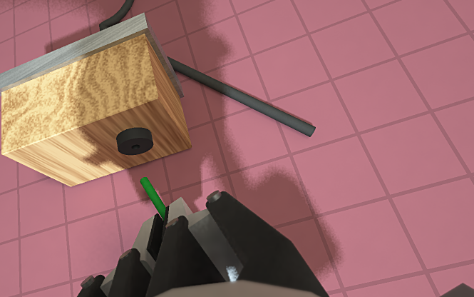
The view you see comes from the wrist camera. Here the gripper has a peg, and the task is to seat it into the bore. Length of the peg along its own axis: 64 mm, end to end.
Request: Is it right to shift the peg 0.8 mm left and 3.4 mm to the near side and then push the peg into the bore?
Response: No. Tilt the peg's back end 19° left and 7° to the far side, pivoting on its tip. Then make that move, and push it straight in.
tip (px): (143,179)
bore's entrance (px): (135,146)
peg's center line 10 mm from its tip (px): (153,195)
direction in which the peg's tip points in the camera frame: [-0.50, -0.74, 0.45]
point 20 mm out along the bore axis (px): (142,185)
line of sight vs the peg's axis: 63°
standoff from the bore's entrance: 15.6 mm
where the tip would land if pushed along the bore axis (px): (137,149)
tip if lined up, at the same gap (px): (141,176)
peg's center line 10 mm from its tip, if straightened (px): (146,199)
